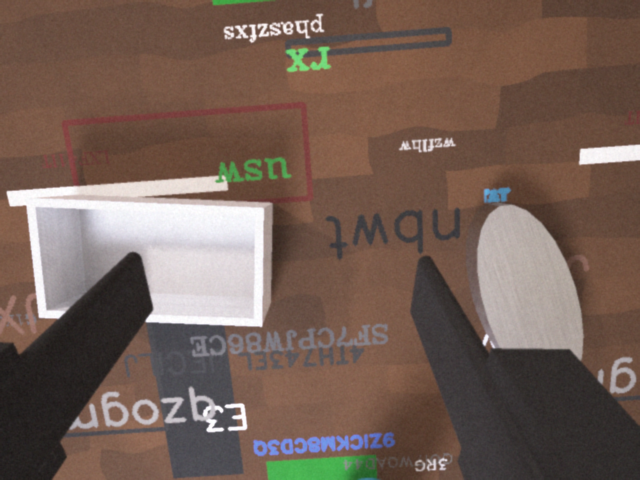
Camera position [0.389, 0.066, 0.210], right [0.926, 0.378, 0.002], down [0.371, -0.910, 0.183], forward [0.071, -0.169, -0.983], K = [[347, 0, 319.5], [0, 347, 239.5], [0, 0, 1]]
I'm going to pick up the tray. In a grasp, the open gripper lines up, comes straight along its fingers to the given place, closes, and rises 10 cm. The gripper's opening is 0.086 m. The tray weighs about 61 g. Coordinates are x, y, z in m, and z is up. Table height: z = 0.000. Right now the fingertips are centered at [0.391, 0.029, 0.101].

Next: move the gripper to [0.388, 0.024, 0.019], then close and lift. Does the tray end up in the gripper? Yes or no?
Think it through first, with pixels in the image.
Open fingertips: [211, 242] and [365, 244]
Their height above the table: 0.019 m
Way in: clear.
The fingers overlap it by 0.019 m from their tips.
Width at the pads: 0.003 m
Once gripped, the pads press on it head-on.
Weight: about 61 g
Center of mass: [166, 254]
The pads can hold that.
Answer: Yes

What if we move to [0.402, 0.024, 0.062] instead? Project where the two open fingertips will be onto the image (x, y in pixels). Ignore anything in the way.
[212, 273] and [408, 276]

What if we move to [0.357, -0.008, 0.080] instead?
[65, 317] and [282, 320]
